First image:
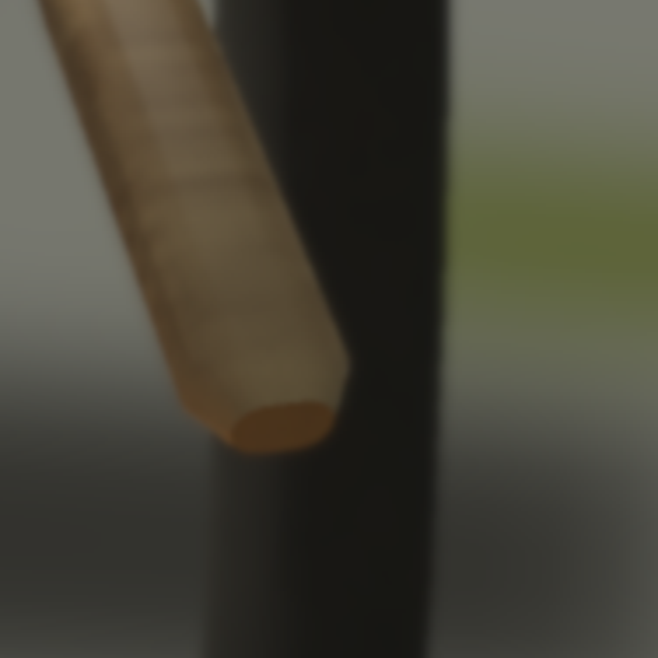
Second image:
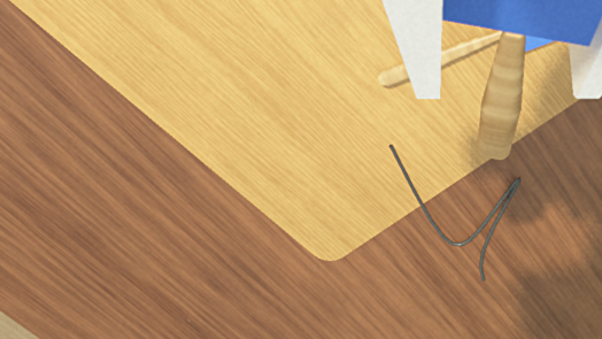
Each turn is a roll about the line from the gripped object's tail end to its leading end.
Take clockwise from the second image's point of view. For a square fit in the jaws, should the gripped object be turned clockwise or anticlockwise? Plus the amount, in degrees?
13° anticlockwise
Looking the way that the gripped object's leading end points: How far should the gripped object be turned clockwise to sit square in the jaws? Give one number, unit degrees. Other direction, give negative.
-13
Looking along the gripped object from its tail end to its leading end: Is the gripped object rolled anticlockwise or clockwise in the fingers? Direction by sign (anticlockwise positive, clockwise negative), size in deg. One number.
-13
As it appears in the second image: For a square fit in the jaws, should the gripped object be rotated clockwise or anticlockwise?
anticlockwise
